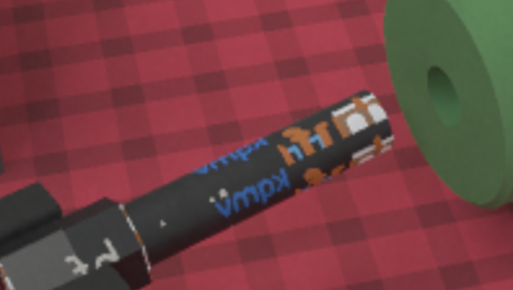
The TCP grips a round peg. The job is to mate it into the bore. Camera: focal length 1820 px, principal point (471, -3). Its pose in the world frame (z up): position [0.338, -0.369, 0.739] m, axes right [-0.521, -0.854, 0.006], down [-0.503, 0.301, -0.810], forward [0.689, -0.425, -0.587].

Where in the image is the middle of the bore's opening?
(443, 97)
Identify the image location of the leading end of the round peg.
(376, 119)
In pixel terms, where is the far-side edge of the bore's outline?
(431, 101)
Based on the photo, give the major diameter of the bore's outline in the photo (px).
67
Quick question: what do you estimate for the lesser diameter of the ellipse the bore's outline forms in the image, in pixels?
26
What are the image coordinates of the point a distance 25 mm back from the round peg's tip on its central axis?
(266, 172)
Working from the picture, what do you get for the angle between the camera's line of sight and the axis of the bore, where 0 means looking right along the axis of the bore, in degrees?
66.7
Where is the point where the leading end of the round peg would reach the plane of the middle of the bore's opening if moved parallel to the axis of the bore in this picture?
(443, 93)
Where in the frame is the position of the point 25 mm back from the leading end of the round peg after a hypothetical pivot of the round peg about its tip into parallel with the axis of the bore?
(263, 161)
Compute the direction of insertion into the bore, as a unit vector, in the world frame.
[0.00, -1.00, 0.00]
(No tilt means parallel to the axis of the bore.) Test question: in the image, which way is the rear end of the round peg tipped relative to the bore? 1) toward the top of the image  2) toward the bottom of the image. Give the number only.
2
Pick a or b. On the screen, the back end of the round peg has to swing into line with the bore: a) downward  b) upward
b
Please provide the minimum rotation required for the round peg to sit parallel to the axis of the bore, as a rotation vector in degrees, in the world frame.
[5, 0, -2]
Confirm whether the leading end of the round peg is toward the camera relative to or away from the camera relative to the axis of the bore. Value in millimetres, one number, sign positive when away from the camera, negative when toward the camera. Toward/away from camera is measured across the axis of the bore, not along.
-0.5
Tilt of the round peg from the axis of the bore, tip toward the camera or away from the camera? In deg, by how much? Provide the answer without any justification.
2.6° toward
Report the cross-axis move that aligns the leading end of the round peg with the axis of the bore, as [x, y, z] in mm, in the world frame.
[-0.1, 0.0, -0.9]
